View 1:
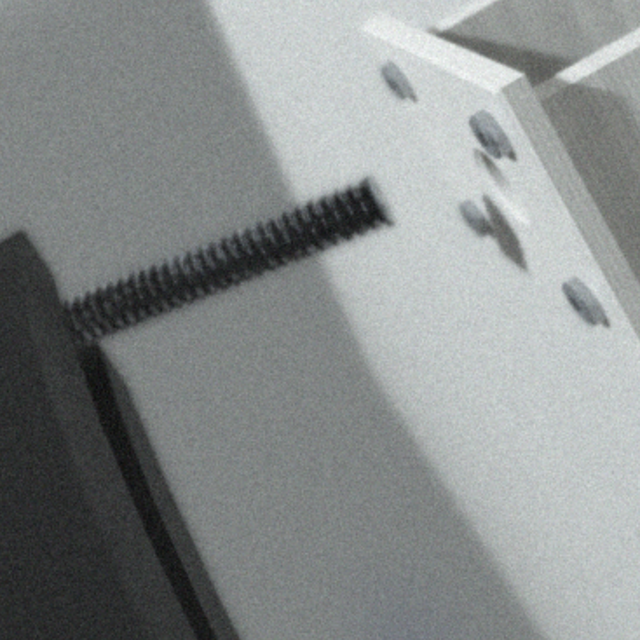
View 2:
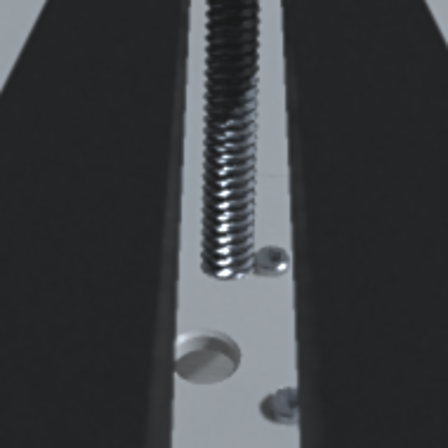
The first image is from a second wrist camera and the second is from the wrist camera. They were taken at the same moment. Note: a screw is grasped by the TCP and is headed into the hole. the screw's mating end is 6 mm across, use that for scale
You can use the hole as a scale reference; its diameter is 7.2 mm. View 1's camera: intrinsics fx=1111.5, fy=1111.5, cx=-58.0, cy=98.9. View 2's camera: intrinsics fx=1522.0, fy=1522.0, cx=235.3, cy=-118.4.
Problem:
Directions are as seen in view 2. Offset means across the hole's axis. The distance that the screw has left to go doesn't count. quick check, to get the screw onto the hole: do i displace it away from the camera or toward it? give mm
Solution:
toward the camera, 3.7 mm

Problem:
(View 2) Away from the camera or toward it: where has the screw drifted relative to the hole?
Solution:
Away from it

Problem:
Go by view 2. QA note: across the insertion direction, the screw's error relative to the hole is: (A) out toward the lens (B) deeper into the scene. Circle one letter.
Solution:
B

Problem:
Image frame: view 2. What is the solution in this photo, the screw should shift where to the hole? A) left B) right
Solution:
A

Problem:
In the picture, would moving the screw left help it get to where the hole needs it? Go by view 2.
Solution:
Yes

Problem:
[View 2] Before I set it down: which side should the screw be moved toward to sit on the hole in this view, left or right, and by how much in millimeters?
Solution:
Left, 2.7 millimeters

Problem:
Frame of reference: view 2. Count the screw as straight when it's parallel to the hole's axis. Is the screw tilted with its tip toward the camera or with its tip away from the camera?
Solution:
It's tilted 14° with its tip toward the camera.

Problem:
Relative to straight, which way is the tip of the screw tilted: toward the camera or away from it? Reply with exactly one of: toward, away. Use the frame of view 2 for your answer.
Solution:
toward

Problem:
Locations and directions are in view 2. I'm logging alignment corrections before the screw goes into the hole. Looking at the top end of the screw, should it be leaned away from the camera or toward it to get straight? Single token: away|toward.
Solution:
toward
